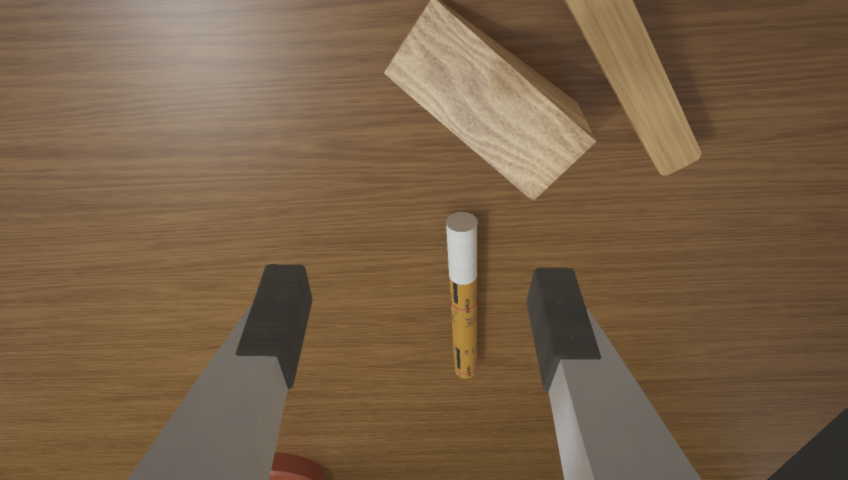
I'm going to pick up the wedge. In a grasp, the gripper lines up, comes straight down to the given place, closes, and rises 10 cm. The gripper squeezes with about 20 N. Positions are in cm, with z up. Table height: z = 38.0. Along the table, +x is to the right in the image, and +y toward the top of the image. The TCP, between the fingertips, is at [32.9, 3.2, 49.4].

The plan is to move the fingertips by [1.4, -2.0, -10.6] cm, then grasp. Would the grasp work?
No

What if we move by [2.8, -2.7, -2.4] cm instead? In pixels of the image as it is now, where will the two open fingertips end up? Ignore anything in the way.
[420, 284] and [590, 286]

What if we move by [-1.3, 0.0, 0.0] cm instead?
[261, 283] and [481, 285]

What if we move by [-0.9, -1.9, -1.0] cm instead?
[294, 302] and [483, 305]

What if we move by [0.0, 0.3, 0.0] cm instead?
[308, 276] and [531, 279]

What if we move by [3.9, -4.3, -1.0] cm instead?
[452, 348] and [621, 350]

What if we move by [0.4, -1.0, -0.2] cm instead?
[330, 301] and [536, 303]

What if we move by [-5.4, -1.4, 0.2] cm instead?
[119, 322] and [327, 325]

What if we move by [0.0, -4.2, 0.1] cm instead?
[330, 374] and [510, 376]
